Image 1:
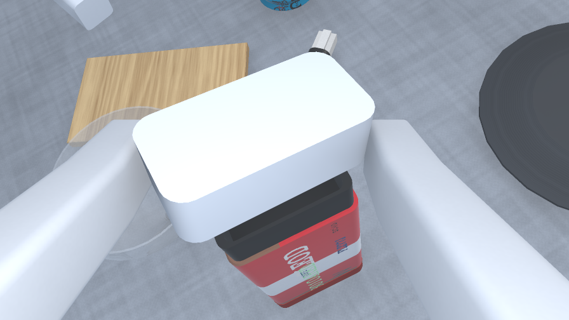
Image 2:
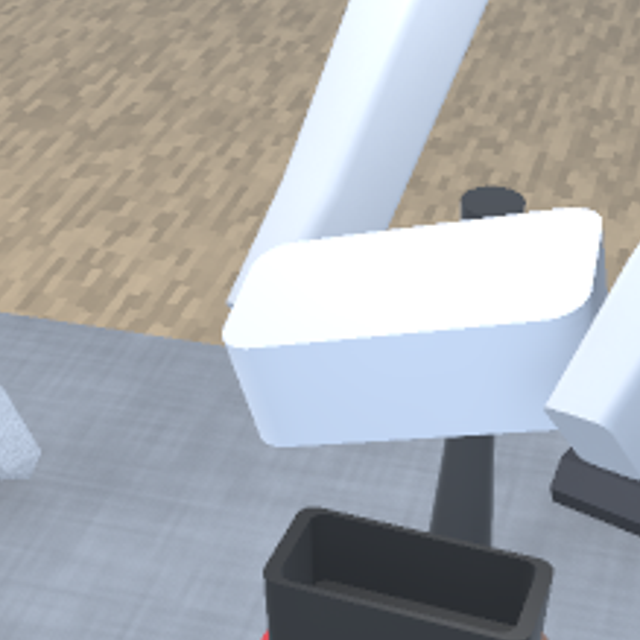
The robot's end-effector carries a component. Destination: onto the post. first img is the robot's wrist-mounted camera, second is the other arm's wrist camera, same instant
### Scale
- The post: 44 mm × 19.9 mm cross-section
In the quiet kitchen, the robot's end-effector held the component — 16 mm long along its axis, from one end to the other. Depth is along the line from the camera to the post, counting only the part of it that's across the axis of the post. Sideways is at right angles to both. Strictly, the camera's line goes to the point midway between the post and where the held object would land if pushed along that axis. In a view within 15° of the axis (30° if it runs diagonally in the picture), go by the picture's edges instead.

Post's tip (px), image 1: (274, 190)
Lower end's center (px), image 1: (260, 163)
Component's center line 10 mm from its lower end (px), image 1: (258, 136)
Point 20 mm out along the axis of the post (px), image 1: (261, 162)
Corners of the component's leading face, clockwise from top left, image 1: (144, 169), (318, 95), (373, 157), (185, 251)
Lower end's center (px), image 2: (431, 383)
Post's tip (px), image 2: (408, 570)
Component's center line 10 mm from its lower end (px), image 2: (417, 320)
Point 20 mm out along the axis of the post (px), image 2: (414, 465)
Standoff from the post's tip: 30 mm
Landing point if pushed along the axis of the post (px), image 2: (421, 549)
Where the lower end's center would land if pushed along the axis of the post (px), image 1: (281, 206)
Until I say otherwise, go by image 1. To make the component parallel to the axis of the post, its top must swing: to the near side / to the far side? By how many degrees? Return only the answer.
7° to the near side
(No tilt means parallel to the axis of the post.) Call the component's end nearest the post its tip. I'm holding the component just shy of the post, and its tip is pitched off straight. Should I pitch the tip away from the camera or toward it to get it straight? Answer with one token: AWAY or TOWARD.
AWAY
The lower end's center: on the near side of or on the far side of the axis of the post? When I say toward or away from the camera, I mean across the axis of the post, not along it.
Near side
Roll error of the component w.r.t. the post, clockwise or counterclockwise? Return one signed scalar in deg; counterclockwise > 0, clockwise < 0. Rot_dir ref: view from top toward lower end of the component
7
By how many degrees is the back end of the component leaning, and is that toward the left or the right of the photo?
13°, toward the right.
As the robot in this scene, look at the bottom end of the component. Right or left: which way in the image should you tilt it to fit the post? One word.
right
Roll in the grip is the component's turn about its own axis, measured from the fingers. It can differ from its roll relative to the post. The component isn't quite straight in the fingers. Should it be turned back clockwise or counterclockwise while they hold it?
It should be turned back clockwise, 30 degrees.
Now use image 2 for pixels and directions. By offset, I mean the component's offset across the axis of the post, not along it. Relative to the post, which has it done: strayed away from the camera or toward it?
away
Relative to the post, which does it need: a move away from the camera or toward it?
toward
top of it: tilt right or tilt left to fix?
right
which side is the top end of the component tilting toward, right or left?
left
